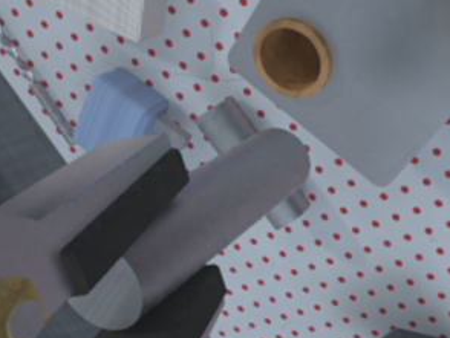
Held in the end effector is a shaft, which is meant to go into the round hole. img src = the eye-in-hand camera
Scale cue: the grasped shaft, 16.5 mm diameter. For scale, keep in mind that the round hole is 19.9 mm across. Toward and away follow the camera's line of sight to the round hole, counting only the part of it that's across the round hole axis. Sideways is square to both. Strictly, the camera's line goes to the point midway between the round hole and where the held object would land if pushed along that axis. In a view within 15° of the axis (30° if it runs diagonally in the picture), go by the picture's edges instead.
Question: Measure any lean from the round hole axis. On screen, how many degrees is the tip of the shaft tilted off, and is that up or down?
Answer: 5°, down
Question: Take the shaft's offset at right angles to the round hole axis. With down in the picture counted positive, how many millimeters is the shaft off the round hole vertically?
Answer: 19.2 mm
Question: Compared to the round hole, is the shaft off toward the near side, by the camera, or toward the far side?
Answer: Toward the near side, 4.7 mm.
